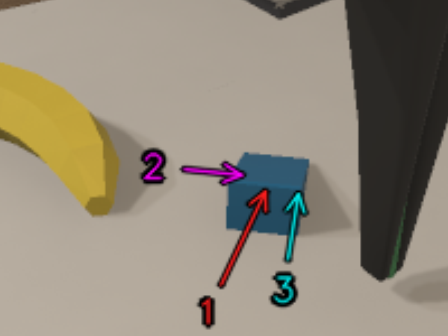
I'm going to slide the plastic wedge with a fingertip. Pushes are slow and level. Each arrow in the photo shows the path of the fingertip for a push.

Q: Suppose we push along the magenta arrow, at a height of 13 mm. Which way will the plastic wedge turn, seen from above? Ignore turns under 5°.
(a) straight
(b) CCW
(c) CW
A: a

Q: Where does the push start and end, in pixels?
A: From (183, 169) to (241, 175)
